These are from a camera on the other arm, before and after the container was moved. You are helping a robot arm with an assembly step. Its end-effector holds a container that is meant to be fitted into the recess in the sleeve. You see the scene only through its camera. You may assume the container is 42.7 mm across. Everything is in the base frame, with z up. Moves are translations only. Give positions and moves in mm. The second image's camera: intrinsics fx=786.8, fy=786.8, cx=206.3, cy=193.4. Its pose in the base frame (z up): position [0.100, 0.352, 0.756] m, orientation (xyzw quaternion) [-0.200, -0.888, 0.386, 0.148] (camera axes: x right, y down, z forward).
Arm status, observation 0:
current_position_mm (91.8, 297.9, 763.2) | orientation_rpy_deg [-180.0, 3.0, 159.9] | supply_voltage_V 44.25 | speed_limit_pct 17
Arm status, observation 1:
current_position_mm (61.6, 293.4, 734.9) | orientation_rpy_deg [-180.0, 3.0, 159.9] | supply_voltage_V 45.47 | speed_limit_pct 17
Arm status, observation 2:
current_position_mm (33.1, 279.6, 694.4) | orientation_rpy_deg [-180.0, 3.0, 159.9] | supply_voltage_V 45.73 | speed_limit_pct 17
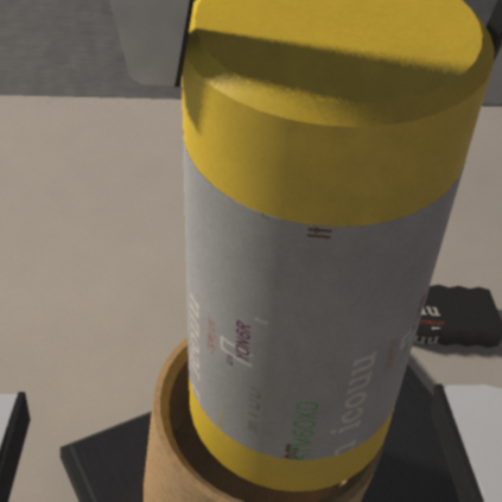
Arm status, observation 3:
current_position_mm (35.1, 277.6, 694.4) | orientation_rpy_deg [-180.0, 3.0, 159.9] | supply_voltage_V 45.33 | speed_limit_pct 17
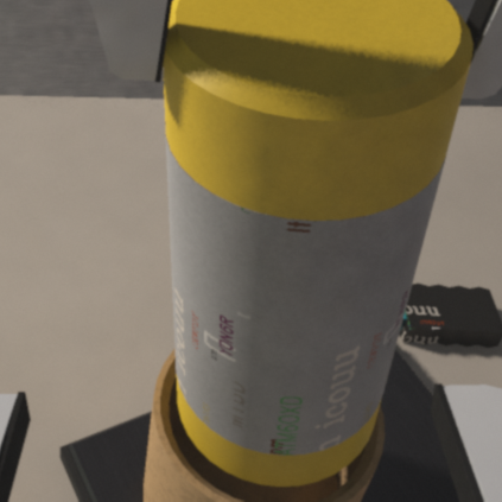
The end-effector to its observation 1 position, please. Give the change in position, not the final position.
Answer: (26.5, 15.8, 40.5)

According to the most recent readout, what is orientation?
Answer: [-180.0, 3.0, 159.9]
